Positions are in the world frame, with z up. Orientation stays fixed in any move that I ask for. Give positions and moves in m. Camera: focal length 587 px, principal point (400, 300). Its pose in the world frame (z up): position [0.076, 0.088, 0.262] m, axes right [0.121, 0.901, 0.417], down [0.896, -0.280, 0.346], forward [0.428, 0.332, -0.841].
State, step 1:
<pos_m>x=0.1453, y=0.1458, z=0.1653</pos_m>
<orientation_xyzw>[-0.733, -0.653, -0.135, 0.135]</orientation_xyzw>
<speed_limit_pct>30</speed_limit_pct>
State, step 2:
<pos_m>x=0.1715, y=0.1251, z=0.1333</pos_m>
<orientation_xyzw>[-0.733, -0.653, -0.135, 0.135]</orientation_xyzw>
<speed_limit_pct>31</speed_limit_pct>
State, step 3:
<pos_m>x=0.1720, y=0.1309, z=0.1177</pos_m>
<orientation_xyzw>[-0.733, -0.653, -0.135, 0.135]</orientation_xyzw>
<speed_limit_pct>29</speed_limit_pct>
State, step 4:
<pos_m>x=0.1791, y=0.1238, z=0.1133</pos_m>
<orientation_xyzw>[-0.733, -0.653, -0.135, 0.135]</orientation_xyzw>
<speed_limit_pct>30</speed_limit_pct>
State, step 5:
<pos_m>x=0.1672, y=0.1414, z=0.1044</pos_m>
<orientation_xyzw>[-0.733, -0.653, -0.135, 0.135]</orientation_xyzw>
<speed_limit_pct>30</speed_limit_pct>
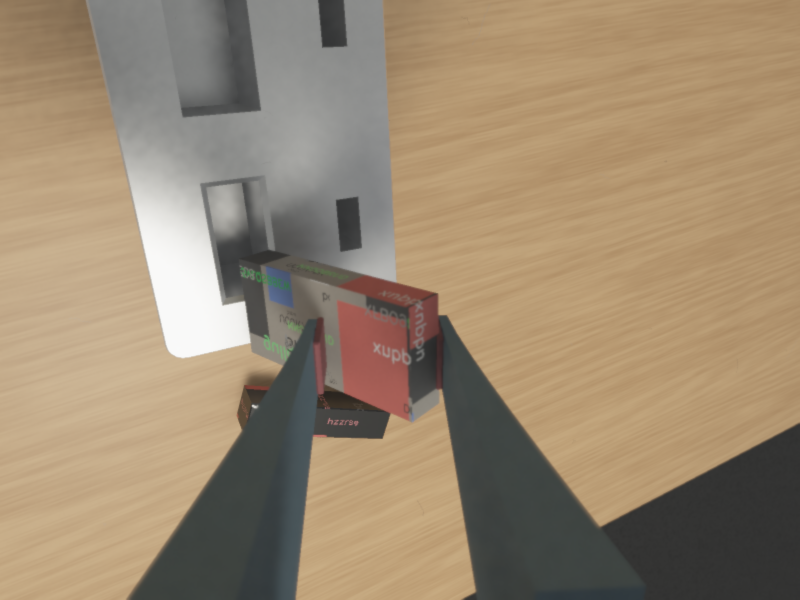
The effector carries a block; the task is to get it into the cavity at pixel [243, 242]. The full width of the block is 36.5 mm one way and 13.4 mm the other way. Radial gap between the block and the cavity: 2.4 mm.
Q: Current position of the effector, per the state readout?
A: x=0.1672, y=0.1414, z=0.1044

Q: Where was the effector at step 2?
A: x=0.1715, y=0.1251, z=0.1333

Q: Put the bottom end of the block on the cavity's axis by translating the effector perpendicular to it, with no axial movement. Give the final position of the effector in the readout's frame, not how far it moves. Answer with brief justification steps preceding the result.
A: Now at x=0.1672, y=0.1414, z=0.1044
Move by x=-0.0225, y=-0.0005, z=0.0000
x: 0.1672 - 0.0225 = 0.1447
y: 0.1414 - 0.0005 = 0.1409
z: 0.1044 + 0.0000 = 0.1044
Answer: x=0.1447, y=0.1409, z=0.1044

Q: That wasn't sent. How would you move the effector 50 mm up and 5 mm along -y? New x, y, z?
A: x=0.1672, y=0.1364, z=0.1544
